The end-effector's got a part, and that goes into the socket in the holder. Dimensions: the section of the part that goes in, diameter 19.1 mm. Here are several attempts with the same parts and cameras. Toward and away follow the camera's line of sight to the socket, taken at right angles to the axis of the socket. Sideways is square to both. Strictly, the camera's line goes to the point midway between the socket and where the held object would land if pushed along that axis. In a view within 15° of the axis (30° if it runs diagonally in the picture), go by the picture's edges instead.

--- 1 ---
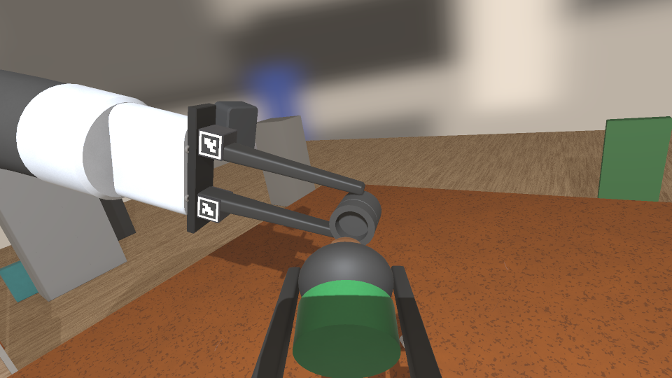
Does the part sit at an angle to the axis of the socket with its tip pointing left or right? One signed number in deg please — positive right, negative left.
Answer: -19
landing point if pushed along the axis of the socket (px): (351, 236)

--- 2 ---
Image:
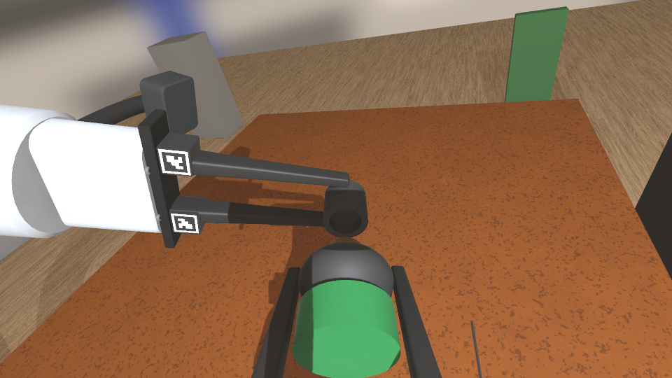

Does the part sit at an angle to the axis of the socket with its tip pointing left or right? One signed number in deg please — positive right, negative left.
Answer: 0
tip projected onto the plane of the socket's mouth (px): (345, 221)

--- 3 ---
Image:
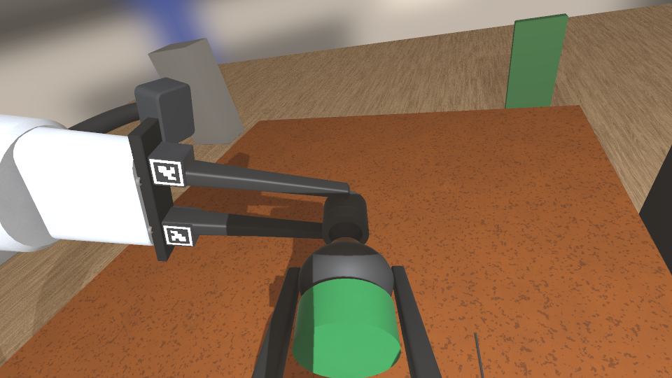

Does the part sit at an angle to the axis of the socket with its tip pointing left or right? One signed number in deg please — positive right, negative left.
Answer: 0
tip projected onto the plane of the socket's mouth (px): (345, 234)

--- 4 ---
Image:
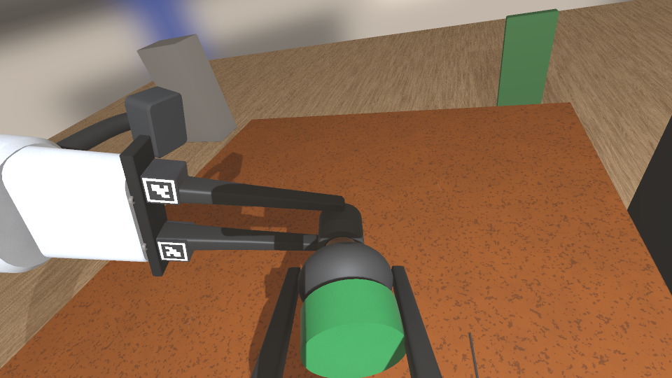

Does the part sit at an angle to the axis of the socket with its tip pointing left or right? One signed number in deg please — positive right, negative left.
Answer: -5
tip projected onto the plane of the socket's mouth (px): (340, 239)

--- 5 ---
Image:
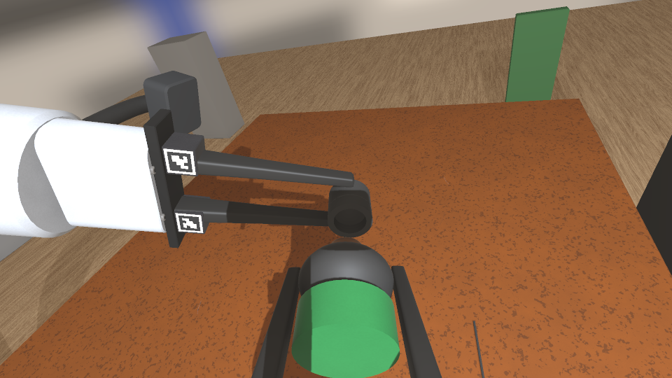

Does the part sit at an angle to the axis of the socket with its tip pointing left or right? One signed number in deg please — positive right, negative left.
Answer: 1
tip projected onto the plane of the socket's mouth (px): (345, 221)
